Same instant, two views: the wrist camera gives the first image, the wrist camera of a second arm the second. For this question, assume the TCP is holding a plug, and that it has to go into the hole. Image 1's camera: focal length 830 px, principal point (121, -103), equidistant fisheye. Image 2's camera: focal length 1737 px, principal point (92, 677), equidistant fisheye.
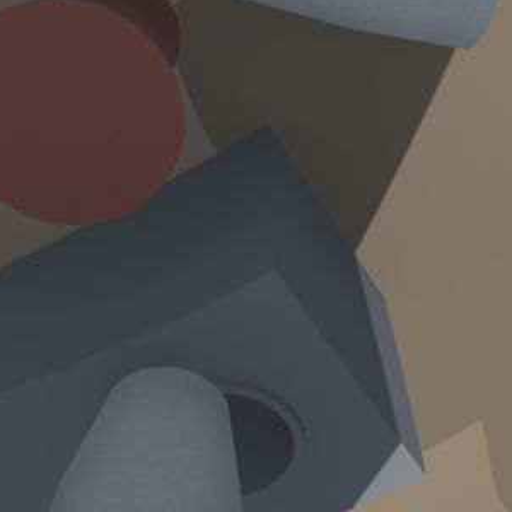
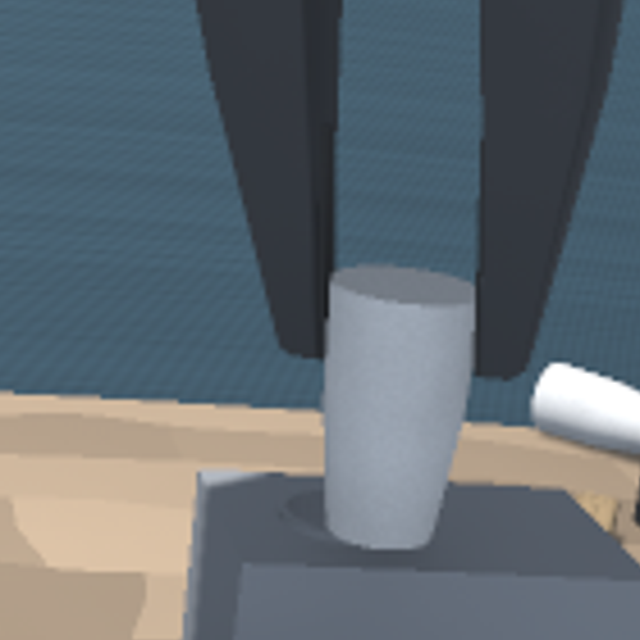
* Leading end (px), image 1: (167, 414)
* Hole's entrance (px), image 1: (215, 449)
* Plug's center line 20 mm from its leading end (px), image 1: (148, 509)
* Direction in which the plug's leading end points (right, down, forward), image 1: [0.15, -0.04, 0.99]
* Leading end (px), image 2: (379, 528)
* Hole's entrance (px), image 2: (353, 512)
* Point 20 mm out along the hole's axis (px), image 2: (368, 395)
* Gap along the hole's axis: 0.0007 m
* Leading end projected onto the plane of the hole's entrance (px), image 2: (378, 532)
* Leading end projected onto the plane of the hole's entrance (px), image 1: (167, 411)
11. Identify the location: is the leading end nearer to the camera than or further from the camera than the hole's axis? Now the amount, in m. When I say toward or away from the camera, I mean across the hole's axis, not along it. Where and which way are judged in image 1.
Nearer, 0.0067 m
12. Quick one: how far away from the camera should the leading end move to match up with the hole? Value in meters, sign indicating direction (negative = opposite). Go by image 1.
0.0067
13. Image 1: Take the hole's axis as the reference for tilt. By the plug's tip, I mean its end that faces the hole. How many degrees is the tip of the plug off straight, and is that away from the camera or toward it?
3°, away from the camera
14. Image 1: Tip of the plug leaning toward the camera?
No
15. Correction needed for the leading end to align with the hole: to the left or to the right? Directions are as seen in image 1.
Right
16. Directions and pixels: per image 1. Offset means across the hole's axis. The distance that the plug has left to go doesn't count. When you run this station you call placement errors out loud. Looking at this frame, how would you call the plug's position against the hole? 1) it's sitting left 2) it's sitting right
1
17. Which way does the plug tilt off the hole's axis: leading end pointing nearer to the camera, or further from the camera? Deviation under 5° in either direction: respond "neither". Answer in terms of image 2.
neither
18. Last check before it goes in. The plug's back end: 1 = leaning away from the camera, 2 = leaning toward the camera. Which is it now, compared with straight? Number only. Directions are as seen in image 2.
2
